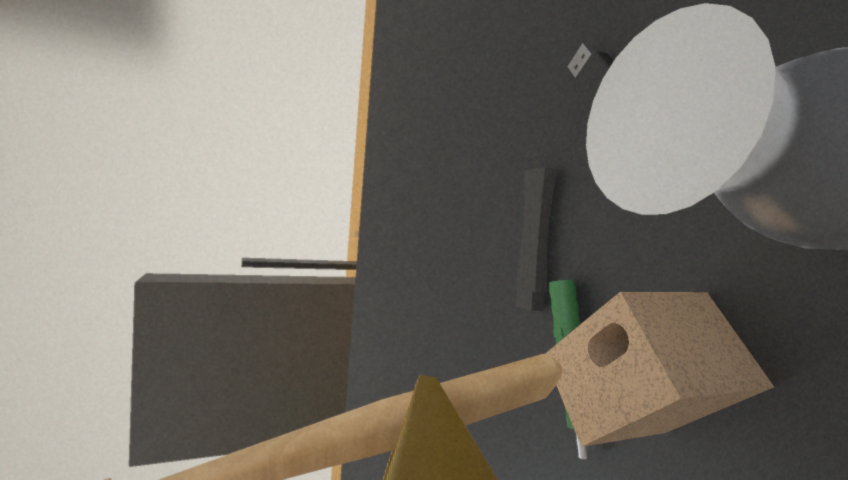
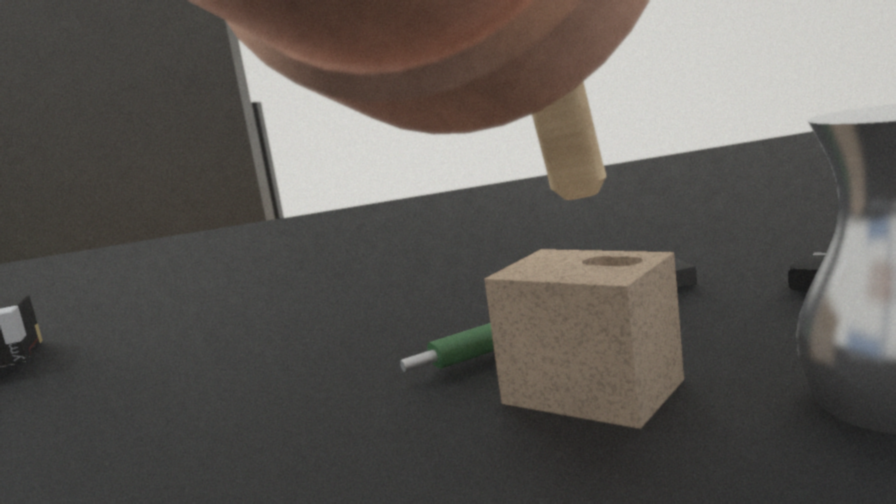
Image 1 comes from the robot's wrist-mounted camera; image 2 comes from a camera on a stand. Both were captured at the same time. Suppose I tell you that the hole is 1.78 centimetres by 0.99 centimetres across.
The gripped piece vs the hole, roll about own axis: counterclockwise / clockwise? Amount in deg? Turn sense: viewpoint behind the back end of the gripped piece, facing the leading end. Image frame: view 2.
counterclockwise, 17°
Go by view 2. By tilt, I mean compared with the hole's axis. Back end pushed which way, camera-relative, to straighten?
Away from the camera.
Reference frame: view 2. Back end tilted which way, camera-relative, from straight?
Toward the camera.
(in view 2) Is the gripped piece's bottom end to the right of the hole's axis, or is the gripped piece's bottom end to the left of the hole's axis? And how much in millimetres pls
left, 7 mm
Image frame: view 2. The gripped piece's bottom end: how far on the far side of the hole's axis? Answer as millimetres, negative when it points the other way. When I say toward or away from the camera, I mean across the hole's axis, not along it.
-3
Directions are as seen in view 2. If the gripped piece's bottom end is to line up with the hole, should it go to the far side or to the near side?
far side
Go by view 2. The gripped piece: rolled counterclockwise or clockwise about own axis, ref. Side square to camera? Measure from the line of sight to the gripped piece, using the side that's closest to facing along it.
clockwise
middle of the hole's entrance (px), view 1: (607, 345)
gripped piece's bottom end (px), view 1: (554, 373)
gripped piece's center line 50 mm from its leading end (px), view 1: (397, 422)
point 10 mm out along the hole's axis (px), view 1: (582, 346)
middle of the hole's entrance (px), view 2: (612, 261)
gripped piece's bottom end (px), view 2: (581, 195)
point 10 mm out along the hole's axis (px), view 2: (608, 227)
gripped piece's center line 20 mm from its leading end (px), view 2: (564, 125)
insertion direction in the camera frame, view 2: [0.14, 0.97, 0.22]
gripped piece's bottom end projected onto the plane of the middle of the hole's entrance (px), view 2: (589, 266)
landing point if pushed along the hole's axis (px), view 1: (607, 368)
